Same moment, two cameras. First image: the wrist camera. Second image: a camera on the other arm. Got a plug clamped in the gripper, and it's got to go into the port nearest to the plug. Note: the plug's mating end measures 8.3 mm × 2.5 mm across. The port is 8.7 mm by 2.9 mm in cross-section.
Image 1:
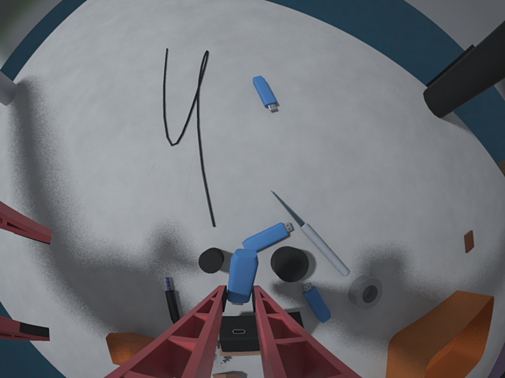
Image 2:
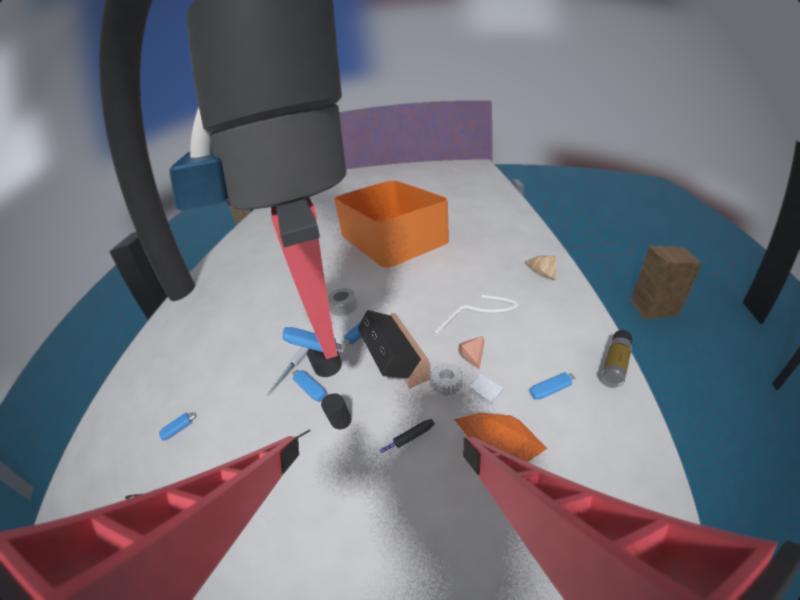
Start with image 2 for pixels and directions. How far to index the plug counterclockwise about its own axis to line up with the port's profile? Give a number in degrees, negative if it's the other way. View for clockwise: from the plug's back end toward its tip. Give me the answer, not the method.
2
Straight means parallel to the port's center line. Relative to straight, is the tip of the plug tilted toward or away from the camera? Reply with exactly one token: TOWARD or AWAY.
TOWARD
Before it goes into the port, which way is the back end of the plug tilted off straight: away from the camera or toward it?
The back end is tilted 5° away from the camera.
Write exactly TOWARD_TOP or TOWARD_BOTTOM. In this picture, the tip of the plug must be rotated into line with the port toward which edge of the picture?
TOWARD_TOP
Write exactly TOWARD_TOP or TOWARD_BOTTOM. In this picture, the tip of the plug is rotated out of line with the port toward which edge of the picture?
TOWARD_BOTTOM
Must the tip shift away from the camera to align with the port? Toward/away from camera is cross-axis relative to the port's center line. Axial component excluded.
no
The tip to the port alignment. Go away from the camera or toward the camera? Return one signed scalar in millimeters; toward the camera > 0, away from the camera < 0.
2
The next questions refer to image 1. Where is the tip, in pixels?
(237, 303)
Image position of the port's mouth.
(238, 331)
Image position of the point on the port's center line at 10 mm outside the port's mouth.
(238, 326)
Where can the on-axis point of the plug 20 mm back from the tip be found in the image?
(240, 286)
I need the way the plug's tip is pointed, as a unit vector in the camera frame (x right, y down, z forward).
[-0.14, 0.89, 0.44]
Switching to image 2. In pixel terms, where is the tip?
(342, 348)
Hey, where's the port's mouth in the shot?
(382, 350)
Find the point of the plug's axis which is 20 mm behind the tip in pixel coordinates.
(319, 342)
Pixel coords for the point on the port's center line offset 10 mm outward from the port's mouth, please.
(372, 348)
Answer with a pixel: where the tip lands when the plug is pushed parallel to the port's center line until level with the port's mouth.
(380, 354)
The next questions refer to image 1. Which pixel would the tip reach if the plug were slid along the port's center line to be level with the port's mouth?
(238, 327)
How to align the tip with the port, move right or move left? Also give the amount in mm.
0 mm
